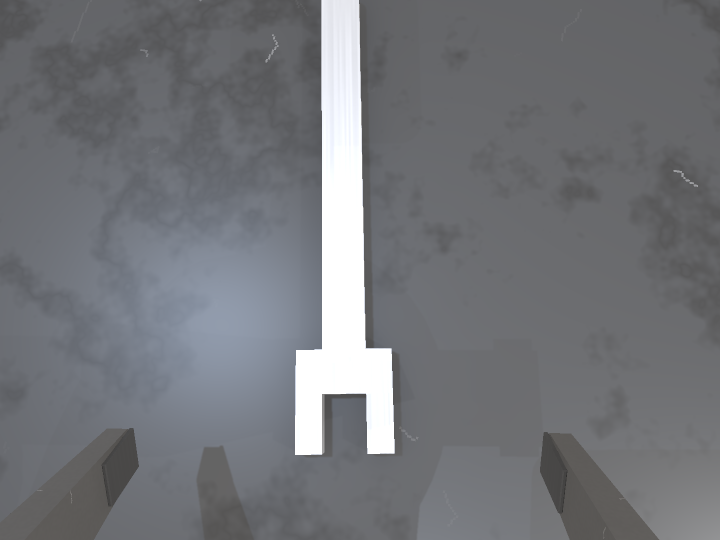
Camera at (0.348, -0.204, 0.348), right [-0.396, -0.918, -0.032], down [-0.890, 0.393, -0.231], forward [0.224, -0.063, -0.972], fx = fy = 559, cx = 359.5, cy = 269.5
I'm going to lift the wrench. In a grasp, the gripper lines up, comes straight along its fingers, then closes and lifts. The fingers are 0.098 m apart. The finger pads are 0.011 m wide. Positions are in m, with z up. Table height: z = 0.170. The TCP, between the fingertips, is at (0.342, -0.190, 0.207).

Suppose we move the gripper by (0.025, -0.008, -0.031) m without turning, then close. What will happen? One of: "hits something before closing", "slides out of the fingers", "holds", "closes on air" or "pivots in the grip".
holds
